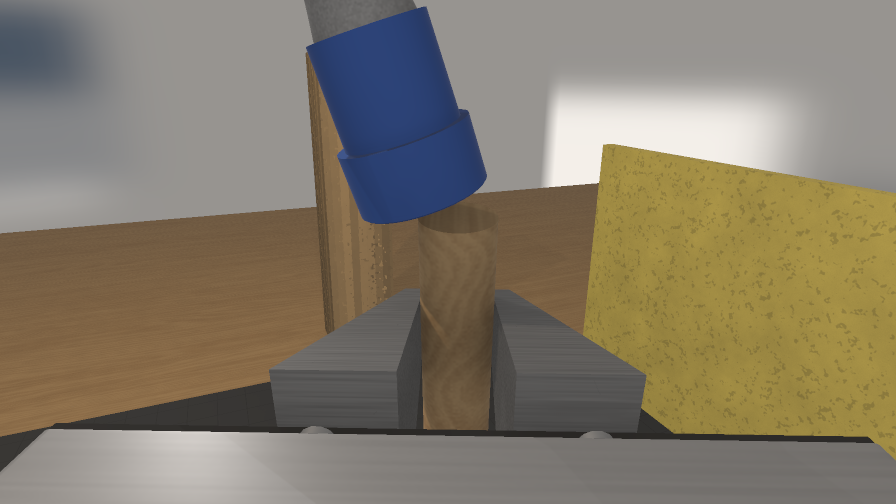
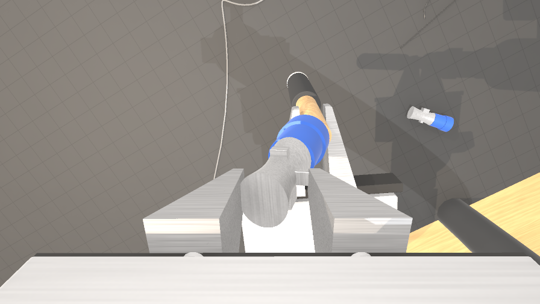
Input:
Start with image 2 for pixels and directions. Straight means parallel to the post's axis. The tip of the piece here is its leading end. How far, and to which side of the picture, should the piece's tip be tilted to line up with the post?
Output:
16° to the left

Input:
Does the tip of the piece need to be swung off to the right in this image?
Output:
No.

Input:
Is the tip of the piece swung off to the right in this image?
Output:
Yes.

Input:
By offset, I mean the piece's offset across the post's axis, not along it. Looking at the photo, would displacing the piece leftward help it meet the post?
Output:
No

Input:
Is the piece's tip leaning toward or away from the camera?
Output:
It's leaning away from the camera.

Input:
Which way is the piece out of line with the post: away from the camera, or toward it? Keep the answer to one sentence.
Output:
It is out of line toward the camera.

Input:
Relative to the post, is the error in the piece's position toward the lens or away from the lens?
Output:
Toward the lens
